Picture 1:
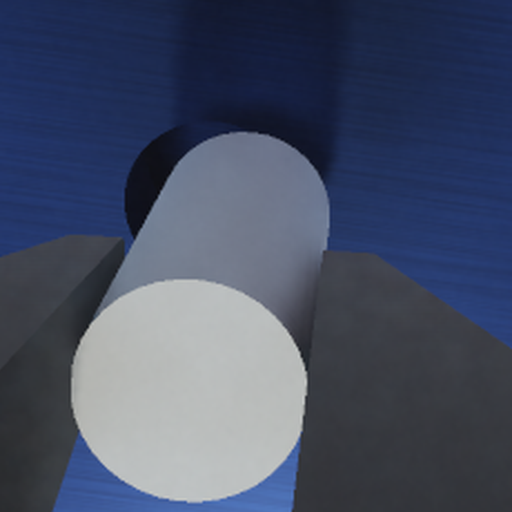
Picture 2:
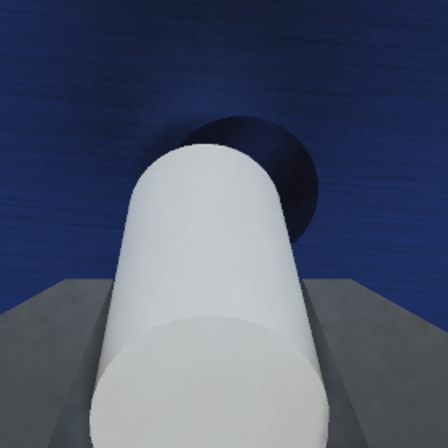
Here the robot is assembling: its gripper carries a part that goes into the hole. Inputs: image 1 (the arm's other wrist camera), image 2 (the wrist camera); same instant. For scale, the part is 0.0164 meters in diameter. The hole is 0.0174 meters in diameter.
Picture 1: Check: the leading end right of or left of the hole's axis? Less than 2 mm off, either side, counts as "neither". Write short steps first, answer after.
Leading end at [245, 214], hole at [209, 204]
Gap along the axis ≈ 5.4 mm
Pushed straight in, it lands at [250, 195]
Its miss has a component of 36.3 px right
Scale that way ≈ 9.94 px/mm
Offset = 36.3 / 9.94 = 3.7 mm
So: right
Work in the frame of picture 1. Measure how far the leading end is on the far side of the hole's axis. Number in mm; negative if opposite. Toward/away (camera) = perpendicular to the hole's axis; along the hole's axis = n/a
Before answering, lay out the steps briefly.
Picture 1: leading end at [245, 214], hole at [209, 204]
Picture 2: leading end at [205, 217], hole at [241, 191]
Let g be the gap along the axis, d the offset away from picture 1's camera, and s the offset to the right in picture 1
s ≈ 3.7 mm
In picture 1 it looks -0.2 mm out along the axis: 0.35 g + 0.93 d - 0.04 s = -0.2
In picture 2 it looks 2.3 mm out along the axis: 0.3 g - 0.89 d - 0.33 s = 2.3
Solving: g = 5.5 mm, d = -2.1 mm
So: -2.1
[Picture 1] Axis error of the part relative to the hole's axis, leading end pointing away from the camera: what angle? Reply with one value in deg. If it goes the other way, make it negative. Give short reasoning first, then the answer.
Leading end at [245, 214]
30 mm back along its center line: [205, 339]
If it were straight, that would be at [209, 352]
The difference has a component of 11.6 px toward the camera
At about 12.26 px/mm, that's 11.6 / 12.26 = 0.9 mm
Its back end leans asin(0.9 / 30) = 2° that way, so its leading end points away from the camera
So: 2
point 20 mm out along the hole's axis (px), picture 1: [183, 282]
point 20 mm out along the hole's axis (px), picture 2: [248, 257]
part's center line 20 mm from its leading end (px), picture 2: [207, 300]
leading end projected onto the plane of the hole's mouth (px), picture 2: [205, 201]
